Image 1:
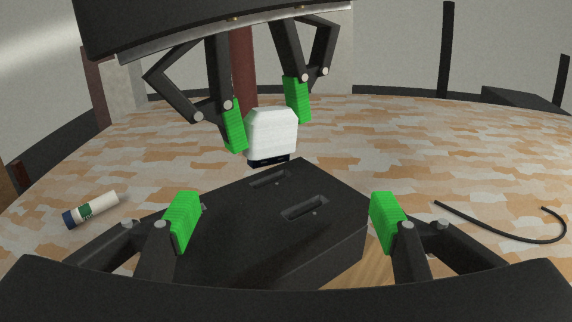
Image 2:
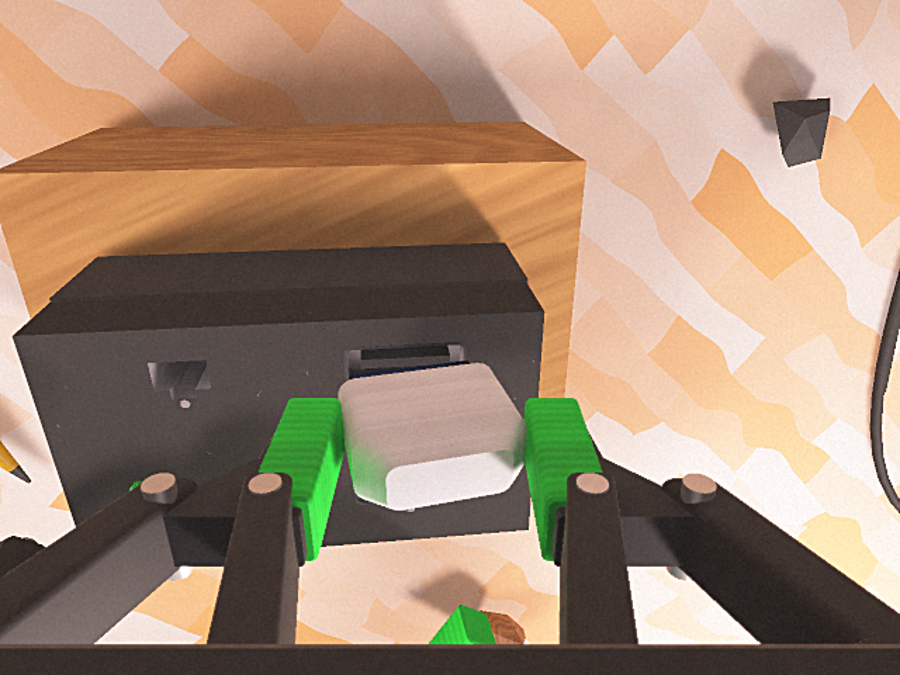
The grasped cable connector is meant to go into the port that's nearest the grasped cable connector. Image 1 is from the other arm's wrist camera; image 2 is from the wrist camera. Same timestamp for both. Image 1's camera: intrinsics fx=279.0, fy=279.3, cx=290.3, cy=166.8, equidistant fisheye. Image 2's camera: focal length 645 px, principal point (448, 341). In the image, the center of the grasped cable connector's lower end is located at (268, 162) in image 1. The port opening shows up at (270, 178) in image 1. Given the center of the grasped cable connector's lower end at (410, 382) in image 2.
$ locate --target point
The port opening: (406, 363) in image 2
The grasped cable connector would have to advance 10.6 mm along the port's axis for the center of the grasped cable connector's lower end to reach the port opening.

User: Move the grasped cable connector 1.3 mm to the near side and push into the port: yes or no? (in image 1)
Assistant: No. Tilt the grasped cable connector's back end 8° left and 3° to the near side, pivoting on its leading end. Then make that move, and guide it straight in.
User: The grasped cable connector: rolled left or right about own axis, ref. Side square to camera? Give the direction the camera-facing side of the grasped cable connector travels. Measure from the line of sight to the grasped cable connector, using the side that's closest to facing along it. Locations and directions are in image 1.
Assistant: Right
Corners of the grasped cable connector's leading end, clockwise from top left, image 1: (246, 164), (282, 156), (289, 160), (252, 169)
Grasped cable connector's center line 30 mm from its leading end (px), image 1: (271, 112)
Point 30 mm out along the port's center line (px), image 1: (266, 132)
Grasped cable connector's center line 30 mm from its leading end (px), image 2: (447, 470)
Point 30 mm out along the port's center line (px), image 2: (415, 441)
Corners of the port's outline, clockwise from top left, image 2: (346, 350), (463, 344), (463, 376), (348, 383)
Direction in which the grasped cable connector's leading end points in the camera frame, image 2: [-0.26, -0.44, 0.86]
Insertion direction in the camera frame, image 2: [-0.11, -0.44, 0.89]
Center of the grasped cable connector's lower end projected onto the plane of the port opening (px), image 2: (407, 358)
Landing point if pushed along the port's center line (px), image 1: (270, 177)
